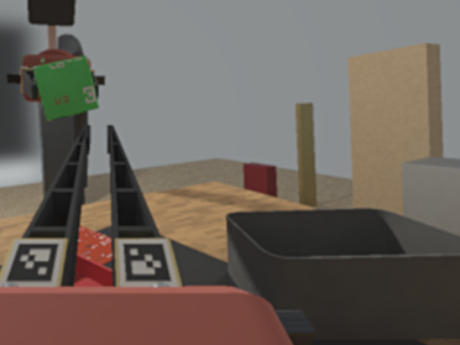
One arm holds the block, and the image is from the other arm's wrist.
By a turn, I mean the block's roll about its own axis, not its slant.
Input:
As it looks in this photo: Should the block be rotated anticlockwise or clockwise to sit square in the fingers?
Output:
Clockwise

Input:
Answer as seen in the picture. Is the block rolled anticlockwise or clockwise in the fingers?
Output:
Anticlockwise

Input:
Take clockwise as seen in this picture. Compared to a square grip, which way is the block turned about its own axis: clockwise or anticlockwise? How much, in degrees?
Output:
14 degrees anticlockwise

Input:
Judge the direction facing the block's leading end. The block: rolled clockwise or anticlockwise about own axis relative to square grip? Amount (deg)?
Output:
14 degrees anticlockwise
